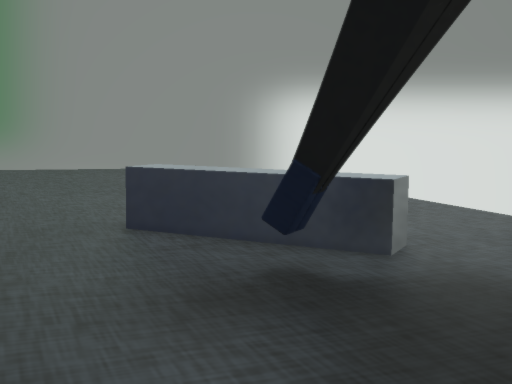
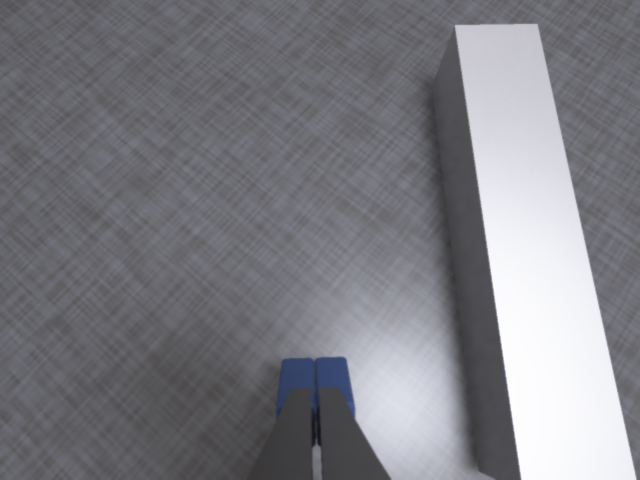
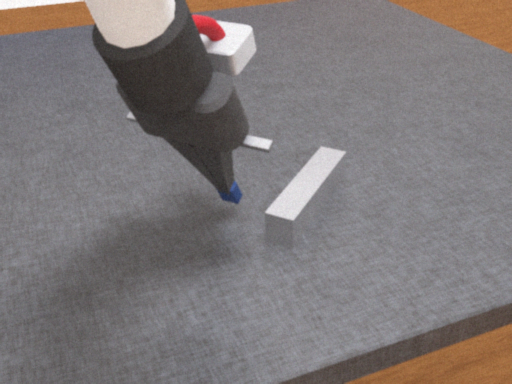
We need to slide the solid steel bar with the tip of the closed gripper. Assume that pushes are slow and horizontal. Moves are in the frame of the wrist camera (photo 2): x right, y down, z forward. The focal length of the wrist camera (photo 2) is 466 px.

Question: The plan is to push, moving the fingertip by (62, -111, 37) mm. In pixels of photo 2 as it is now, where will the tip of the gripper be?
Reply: (486, 38)

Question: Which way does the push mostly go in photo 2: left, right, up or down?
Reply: up

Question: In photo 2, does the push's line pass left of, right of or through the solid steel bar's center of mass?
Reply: Left of it

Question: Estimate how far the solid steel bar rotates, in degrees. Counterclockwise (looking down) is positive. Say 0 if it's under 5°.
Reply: -14
